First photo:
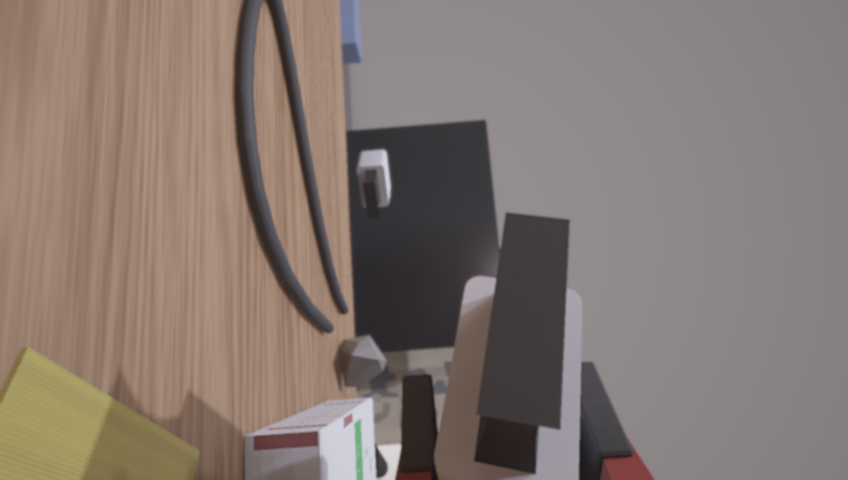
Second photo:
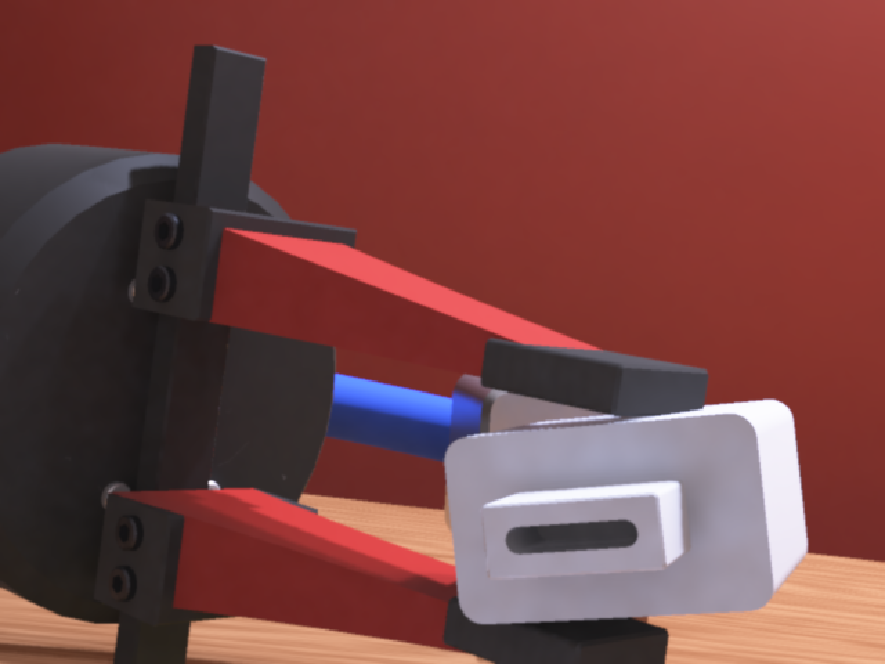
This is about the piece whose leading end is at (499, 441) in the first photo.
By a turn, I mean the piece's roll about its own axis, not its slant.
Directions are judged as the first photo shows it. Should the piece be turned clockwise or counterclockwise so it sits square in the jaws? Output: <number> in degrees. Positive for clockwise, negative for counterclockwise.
-15

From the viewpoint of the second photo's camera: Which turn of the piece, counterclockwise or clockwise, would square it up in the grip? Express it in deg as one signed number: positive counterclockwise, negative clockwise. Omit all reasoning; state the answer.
-15

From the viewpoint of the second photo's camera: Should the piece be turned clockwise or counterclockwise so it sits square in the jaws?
clockwise

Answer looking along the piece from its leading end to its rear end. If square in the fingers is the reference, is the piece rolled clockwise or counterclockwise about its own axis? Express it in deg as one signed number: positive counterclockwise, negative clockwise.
15

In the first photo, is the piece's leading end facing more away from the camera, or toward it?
away
